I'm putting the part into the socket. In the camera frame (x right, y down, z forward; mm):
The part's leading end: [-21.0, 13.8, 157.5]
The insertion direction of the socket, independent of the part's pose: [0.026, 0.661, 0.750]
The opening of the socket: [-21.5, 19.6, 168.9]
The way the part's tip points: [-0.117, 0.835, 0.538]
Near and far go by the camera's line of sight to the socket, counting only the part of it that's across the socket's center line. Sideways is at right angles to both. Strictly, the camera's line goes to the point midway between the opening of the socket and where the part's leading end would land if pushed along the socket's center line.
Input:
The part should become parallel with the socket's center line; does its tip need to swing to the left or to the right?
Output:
right
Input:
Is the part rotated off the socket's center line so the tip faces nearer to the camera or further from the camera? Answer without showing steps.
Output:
nearer
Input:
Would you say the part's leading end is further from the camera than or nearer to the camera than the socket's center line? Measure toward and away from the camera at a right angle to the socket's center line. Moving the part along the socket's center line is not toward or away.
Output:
nearer
